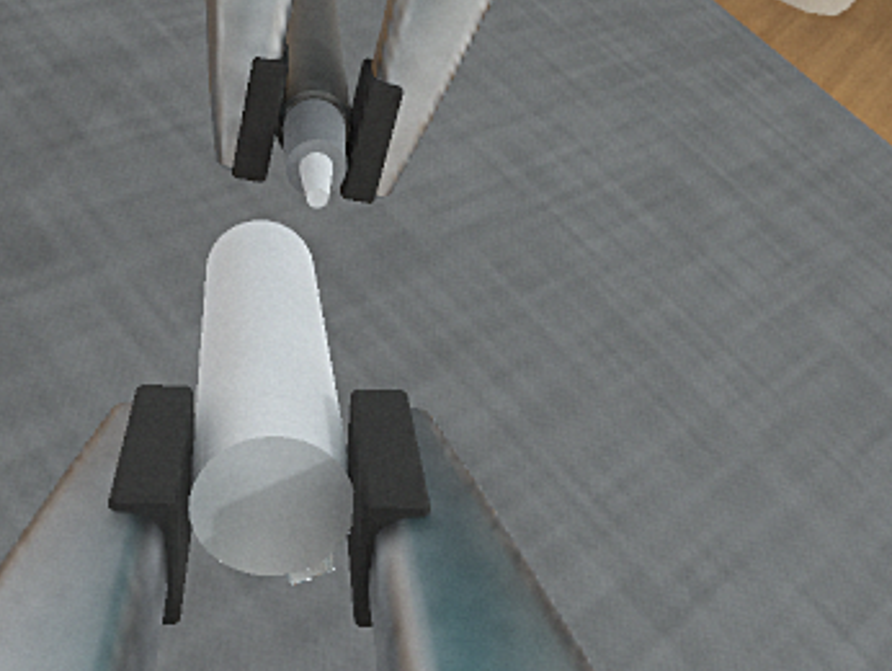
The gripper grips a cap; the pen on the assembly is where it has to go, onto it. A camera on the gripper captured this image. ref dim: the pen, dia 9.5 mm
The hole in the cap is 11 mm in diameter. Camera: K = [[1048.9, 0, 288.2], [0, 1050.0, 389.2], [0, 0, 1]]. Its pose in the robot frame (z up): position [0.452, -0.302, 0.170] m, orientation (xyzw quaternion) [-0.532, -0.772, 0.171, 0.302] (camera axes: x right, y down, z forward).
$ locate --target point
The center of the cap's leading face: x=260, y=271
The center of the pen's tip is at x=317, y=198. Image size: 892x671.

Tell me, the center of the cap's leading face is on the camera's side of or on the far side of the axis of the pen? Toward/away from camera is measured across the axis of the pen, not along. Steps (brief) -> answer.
Leading end at x=260, y=271, pen at x=317, y=198
Gap along the axis ≈ 3.6 mm
Pushed straight on, it lands at x=260, y=258
Its miss has a component of 60.4 px away from the camera
Scale that way ≈ 6.64 px/mm
Offset = 60.4 / 6.64 = 9.1 mm
Final answer: Far side
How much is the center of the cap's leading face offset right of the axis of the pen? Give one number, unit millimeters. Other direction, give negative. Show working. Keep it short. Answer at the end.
Leading end at x=260, y=271, pen at x=317, y=198
Gap along the axis ≈ 3.6 mm
Pushed straight on, it lands at x=260, y=258
Its miss has a component of 57.2 px left
Scale that way ≈ 7.36 px/mm
Offset = 57.2 / 7.36 = 7.8 mm
Final answer: -7.8
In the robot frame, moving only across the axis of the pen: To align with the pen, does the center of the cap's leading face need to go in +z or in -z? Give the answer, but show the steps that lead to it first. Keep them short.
Move right ≈ 7.8 mm, along [-0.25, 0.92, 0.29]
Move away from the camera ≈ -9.1 mm, along [0.20, 0.34, -0.92]
z: 7.8 × 0.29 + -9.1 × -0.92 = 10.6 mm
Final answer: +z
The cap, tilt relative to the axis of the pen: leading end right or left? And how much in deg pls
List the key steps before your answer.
Leading end at x=260, y=271
50 mm back along its center line: x=270, y=464
If it were straight, that would be at x=249, y=526
The difference has a component of 22.3 px right
At about 10.52 px/mm, that's 22.3 / 10.52 = 2.1 mm
Its rear end leans asin(2.1 / 50) = 2° that way, so its leading end points left
Final answer: Left, 2°
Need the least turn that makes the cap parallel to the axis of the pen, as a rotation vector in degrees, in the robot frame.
[-2, 9, 0]
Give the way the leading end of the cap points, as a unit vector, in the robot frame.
[-0.89, -0.16, -0.42]
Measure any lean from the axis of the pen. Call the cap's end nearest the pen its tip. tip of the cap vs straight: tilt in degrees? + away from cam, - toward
+8°
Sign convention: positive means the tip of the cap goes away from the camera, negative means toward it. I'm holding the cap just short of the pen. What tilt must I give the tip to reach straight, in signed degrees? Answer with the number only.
-8
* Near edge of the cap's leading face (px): x=258, y=219
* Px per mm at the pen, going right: 7.5
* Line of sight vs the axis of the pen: 26°
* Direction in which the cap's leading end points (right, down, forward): [-0.04, -0.46, 0.89]
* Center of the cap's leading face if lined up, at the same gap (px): x=318, y=210
